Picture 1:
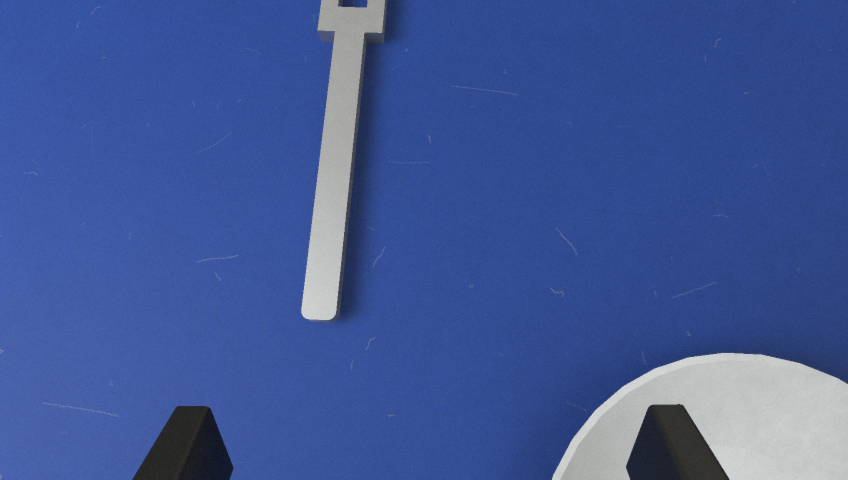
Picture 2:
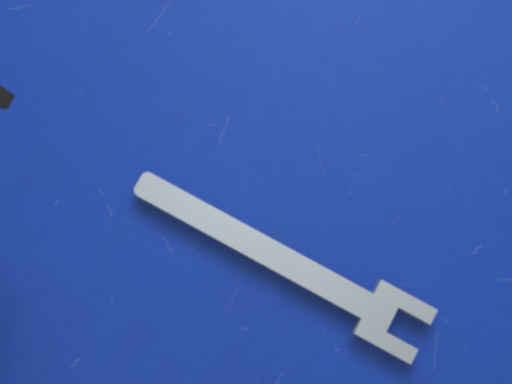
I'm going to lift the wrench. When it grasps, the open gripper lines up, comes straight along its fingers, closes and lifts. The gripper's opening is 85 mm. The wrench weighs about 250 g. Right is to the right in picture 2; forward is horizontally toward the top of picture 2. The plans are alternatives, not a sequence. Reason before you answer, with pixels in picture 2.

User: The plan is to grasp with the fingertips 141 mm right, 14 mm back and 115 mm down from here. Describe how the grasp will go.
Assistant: Open fingertips: (247, 318) and (308, 188)
Their height above the table: 10 mm
Way in: clear.
The fingers overlap it by 12 mm from their tips.
Width at the pads: 16 mm
Once gripped, the pads press on it head-on.
Weight: about 250 g
Center of mass: (291, 265)
The pads can hold that.
Answer: It's held firmly, and lifts cleanly.

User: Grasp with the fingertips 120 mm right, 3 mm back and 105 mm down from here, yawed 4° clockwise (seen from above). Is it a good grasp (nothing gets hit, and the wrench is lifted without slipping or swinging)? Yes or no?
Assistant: Open fingertips: (205, 295) and (279, 167)
Their height above the table: 20 mm
Way in: clear.
Between the pads: nothing. They close 3 mm to the side of it.
Answer: No

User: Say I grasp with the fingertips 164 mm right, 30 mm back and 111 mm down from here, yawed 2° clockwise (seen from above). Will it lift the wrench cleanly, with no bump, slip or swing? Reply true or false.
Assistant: Open fingertips: (286, 345) and (353, 214)
Their height above the table: 14 mm
Way in: clear.
The fingers overlap it by 5 mm from their tips.
Width at the pads: 15 mm
Once gripped, the pads press on it head-on.
Weight: about 250 g
Center of mass: (291, 265)
The pads can hold that.
Answer: true

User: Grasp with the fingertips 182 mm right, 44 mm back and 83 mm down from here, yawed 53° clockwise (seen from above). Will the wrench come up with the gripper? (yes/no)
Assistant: Open fingertips: (280, 319) and (436, 286)
Their height above the table: 42 mm
Way in: clear.
Between the pads: nothing. They close 32 mm to the side of it.
Answer: no

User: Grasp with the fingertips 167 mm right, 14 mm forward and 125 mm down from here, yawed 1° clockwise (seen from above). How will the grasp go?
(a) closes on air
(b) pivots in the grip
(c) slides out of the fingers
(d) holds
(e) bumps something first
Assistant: Open fingertips: (290, 269) and (350, 145)
Their height above the table: 1 mm
Way in: a finger hits the wrench at (245, 255).
Answer: e
